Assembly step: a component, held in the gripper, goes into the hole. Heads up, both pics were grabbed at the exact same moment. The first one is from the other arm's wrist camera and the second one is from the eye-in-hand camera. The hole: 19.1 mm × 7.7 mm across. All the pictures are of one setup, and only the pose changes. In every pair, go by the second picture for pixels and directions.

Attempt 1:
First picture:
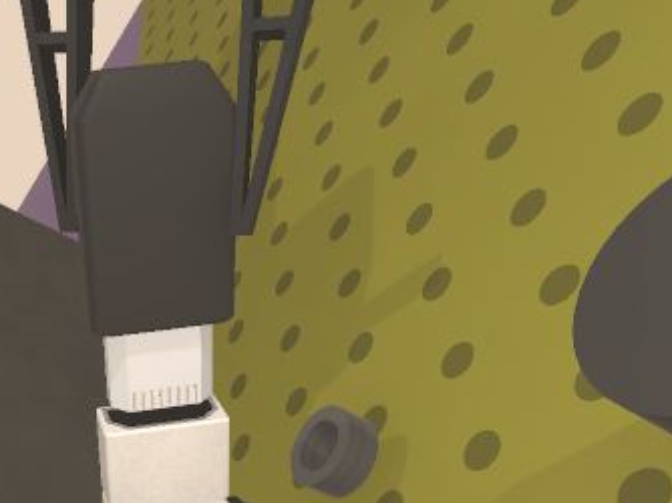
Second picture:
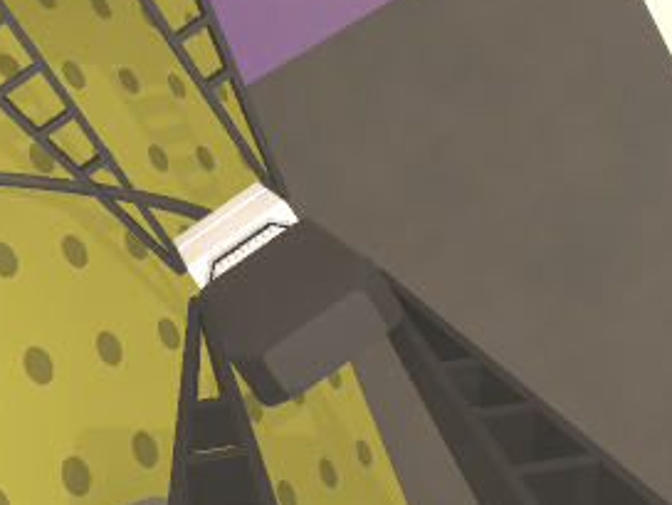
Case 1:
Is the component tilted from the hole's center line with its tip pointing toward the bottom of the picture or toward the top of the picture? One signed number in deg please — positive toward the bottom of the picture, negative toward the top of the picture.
0

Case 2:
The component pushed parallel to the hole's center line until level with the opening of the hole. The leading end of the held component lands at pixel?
(251,257)

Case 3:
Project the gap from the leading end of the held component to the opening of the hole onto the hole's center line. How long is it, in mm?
2.7 mm

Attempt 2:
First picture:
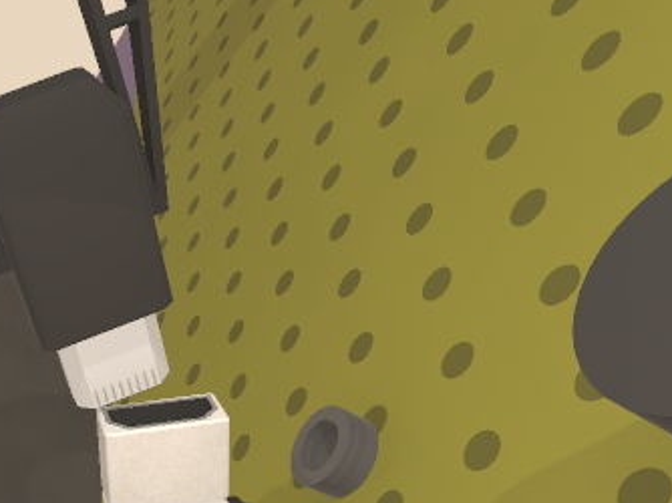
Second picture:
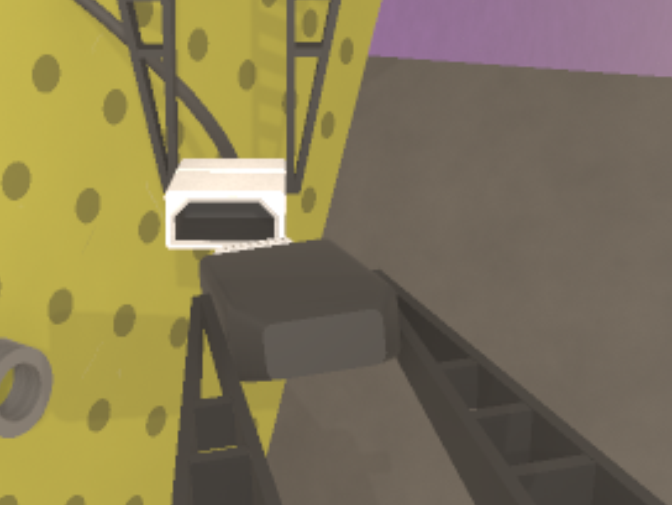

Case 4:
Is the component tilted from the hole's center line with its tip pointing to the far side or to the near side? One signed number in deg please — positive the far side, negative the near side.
9

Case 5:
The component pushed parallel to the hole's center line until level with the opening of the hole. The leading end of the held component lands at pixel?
(255,255)

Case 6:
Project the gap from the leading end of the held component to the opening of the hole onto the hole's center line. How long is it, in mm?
2.9 mm

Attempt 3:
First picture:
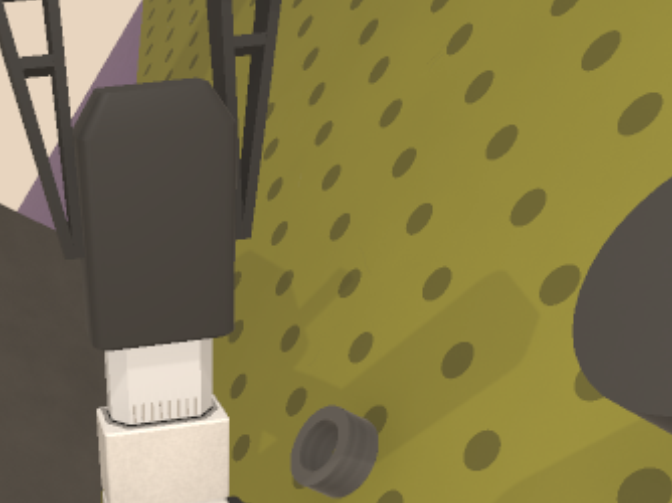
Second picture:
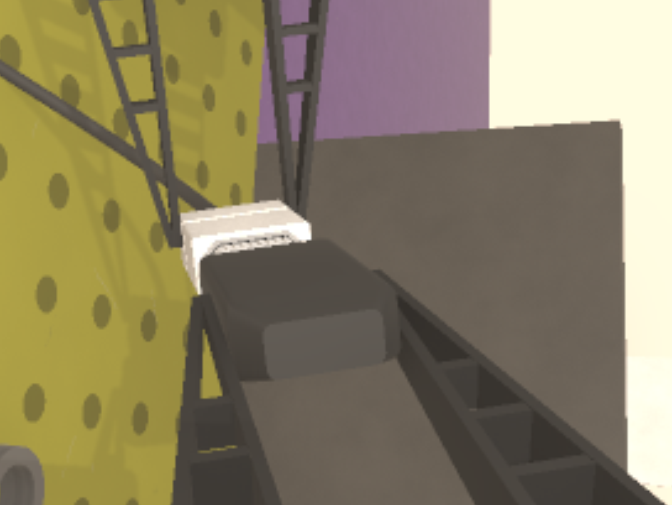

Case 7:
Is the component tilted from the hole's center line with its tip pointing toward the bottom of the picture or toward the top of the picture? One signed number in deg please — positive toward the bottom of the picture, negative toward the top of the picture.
0

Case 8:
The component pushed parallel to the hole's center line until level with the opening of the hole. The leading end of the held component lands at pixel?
(254,259)

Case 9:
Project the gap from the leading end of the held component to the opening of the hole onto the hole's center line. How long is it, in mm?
0.1 mm
